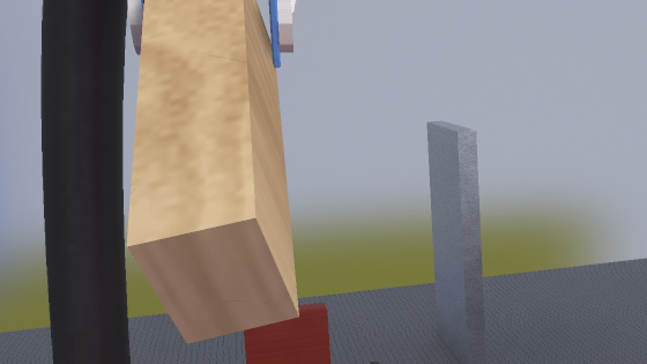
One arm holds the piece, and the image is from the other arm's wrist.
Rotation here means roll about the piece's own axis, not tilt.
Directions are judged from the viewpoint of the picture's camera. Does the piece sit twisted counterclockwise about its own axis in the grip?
yes
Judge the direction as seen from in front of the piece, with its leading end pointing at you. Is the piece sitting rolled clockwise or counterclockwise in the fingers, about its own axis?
counterclockwise
